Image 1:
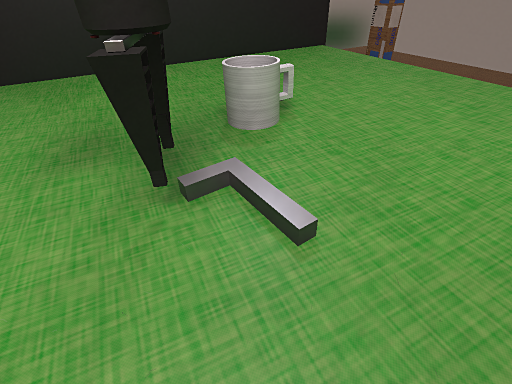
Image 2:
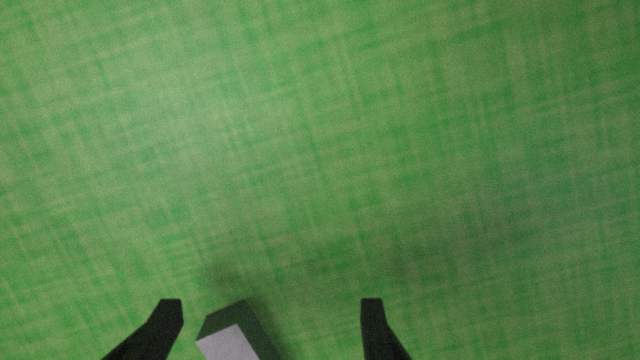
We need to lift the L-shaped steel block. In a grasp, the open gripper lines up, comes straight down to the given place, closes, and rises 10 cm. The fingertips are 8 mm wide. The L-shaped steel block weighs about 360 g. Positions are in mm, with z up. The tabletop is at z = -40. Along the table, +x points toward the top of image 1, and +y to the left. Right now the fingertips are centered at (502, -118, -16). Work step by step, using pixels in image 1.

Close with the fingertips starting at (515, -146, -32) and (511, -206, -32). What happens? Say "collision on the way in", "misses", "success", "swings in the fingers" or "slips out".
Open fingertips: (201, 170) and (262, 171)
Their height above the table: 8 mm
Way in: clear.
The fingers overlap it by 9 mm from their tips.
They meet a corner or a slope.
That's too steep for friction to hold.
Answer: slips out
